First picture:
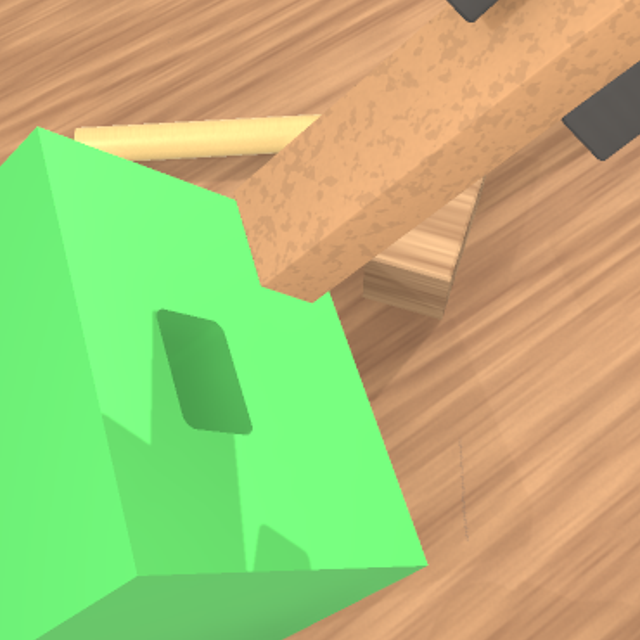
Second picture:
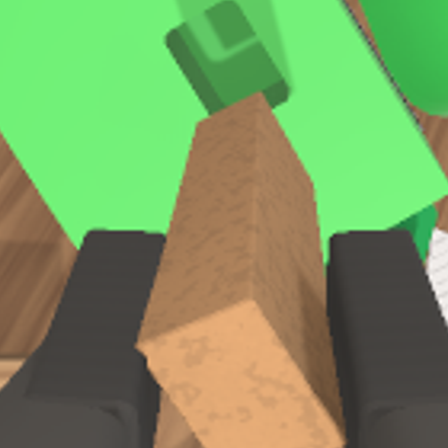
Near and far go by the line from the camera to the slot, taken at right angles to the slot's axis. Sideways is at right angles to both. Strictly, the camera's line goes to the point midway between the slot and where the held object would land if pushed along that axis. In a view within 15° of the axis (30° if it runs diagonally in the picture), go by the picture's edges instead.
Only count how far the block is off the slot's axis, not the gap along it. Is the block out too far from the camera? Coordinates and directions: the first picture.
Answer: Yes

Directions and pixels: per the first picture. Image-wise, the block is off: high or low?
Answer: High

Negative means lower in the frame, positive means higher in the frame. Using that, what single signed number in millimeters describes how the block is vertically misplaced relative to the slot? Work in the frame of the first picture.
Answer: +9 mm

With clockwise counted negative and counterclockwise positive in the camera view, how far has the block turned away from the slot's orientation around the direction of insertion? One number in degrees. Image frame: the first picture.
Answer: -3°

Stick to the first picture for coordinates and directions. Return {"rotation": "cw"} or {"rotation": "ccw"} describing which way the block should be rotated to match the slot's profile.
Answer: {"rotation": "ccw"}

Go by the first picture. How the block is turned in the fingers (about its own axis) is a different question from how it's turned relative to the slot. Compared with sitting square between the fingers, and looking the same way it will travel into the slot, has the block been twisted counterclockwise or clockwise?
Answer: counterclockwise

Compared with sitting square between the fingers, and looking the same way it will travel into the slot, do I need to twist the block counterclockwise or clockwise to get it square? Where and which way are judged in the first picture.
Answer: clockwise
